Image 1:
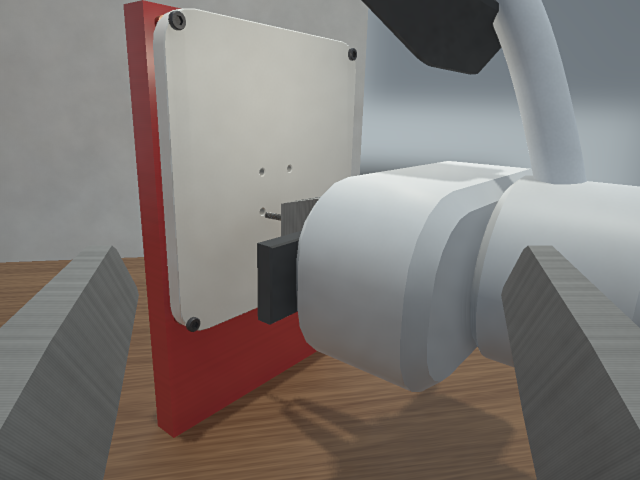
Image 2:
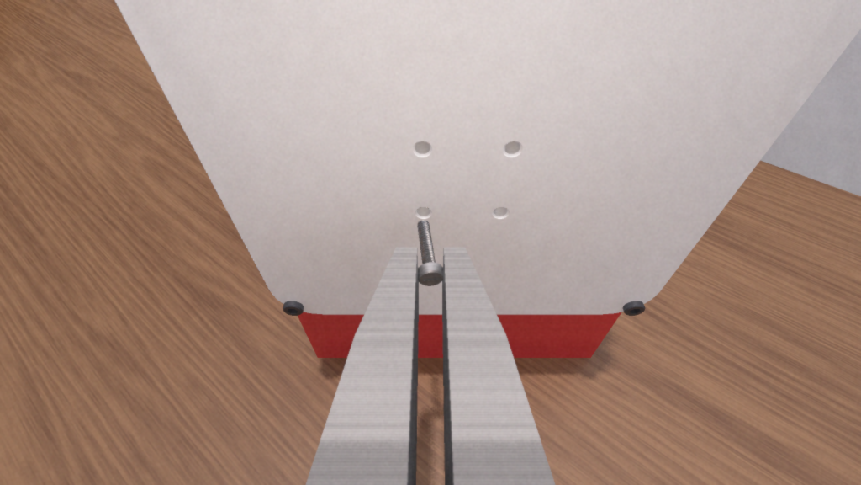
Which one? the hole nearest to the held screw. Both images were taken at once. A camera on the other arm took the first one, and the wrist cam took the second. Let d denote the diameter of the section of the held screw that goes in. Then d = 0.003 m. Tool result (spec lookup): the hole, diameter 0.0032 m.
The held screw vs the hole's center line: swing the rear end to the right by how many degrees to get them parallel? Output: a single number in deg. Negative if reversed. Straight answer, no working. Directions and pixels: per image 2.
-7
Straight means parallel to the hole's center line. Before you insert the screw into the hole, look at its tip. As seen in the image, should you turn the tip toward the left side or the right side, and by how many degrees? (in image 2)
The right side, 7 degrees
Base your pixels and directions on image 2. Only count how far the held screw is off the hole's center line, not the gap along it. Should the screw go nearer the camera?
Yes
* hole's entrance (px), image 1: [262, 211]
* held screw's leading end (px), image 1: [266, 215]
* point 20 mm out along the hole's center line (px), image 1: [294, 218]
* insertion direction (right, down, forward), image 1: [-0.78, -0.19, 0.59]
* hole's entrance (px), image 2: [423, 213]
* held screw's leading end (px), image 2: [423, 223]
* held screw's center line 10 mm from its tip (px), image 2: [427, 255]
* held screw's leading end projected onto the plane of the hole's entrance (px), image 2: [423, 216]
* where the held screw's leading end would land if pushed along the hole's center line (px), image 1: [262, 214]
